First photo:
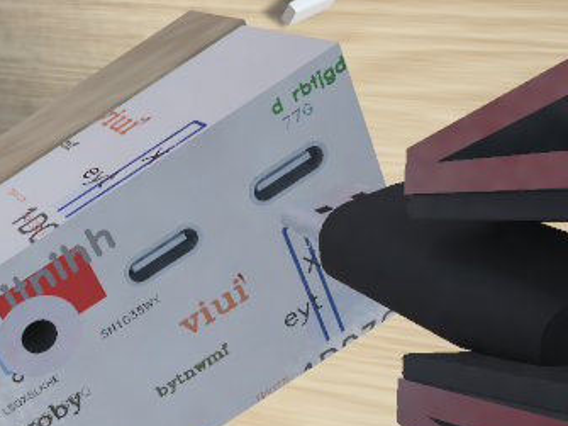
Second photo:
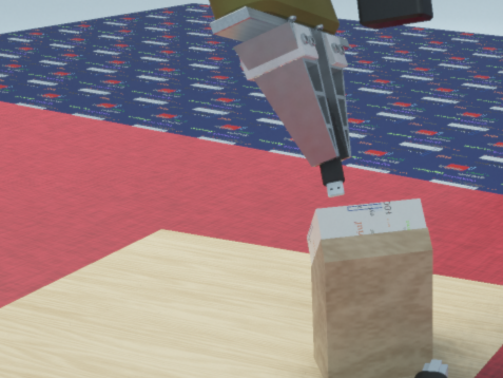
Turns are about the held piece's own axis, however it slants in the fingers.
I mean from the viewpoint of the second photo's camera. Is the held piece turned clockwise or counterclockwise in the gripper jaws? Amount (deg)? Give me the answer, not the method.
21.9° clockwise
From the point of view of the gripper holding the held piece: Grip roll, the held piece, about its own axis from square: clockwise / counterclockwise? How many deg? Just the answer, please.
21.9° counterclockwise
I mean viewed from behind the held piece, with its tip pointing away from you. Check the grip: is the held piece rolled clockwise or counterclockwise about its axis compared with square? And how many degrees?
21.9° counterclockwise
